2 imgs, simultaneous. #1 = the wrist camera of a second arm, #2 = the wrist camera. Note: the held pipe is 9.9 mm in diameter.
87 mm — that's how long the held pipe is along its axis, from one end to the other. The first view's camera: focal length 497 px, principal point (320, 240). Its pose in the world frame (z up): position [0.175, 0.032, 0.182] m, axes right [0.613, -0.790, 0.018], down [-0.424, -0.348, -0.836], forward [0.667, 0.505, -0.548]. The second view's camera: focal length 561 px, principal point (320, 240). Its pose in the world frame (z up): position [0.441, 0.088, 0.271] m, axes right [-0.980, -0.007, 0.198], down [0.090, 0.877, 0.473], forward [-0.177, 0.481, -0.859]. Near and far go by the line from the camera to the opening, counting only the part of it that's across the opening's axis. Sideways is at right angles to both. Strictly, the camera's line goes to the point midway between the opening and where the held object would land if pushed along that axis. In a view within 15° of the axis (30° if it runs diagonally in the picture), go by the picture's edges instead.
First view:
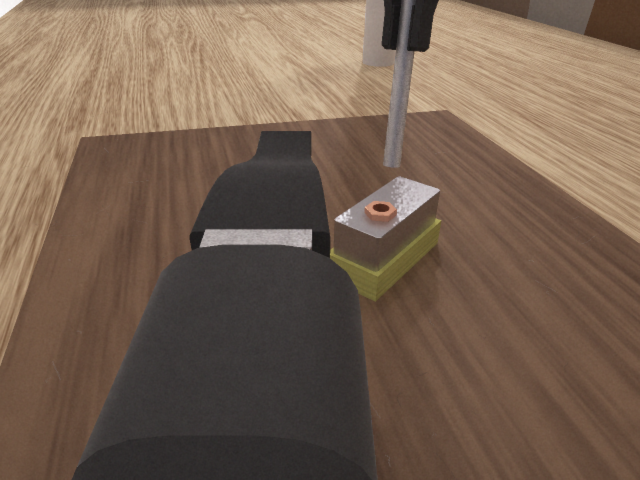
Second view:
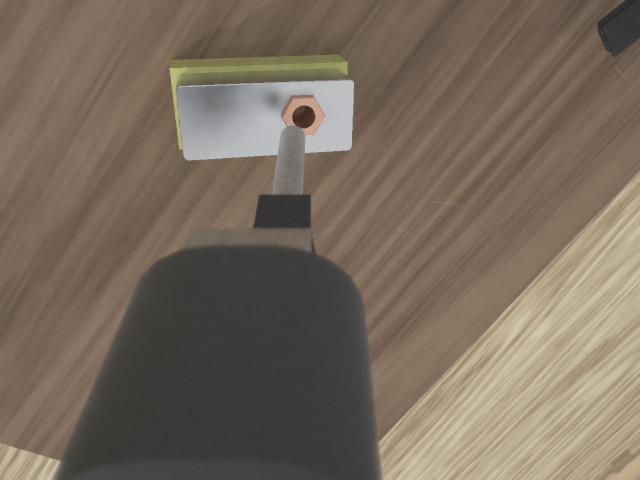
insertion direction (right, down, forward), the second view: [-0.20, -0.47, 0.86]

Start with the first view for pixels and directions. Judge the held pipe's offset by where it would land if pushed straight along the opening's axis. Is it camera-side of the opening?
No.
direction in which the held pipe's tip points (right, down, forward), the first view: [-0.07, 0.93, 0.36]
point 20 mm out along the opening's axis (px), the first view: (384, 177)

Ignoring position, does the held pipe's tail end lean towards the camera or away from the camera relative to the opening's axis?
away
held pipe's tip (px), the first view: (391, 165)
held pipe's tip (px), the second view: (292, 137)
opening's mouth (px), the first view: (381, 207)
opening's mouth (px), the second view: (303, 117)
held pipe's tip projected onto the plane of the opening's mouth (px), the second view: (284, 119)
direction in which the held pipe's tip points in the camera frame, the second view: [0.00, -0.56, 0.83]
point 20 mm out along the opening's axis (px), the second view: (312, 131)
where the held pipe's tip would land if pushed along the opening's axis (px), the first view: (387, 202)
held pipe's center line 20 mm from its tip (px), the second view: (290, 159)

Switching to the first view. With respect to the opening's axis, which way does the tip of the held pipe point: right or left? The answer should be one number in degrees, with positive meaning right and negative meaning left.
-1

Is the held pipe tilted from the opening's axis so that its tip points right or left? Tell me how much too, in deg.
1° left
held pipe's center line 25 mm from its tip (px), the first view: (396, 121)
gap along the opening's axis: 24 mm
